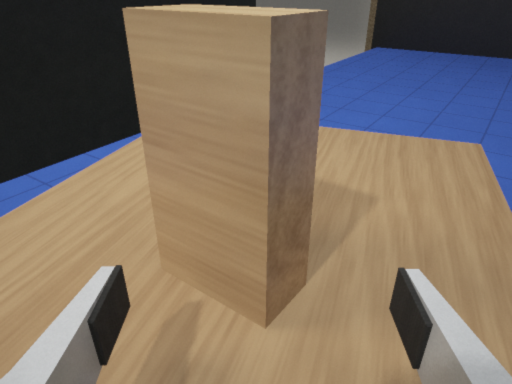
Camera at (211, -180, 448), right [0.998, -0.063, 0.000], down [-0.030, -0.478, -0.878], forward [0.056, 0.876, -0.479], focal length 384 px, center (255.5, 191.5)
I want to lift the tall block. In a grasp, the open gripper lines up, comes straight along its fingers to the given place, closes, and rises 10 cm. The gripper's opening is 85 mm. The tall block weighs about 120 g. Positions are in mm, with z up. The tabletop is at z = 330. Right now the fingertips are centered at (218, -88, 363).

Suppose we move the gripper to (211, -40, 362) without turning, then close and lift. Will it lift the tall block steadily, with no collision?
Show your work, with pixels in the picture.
Open fingertips: (137, 212) and (335, 213)
Their height above the table: 32 mm
Way in: clear.
The fingers overlap it by 35 mm from their tips.
Width at the pads: 47 mm
Once gripped, the pads press on it about 10° from head-on.
Weight: about 120 g
Center of mass: (227, 166)
The pads can hold that.
Answer: Yes

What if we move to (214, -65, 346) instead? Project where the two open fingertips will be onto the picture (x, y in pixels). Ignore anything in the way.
(137, 280) and (353, 282)
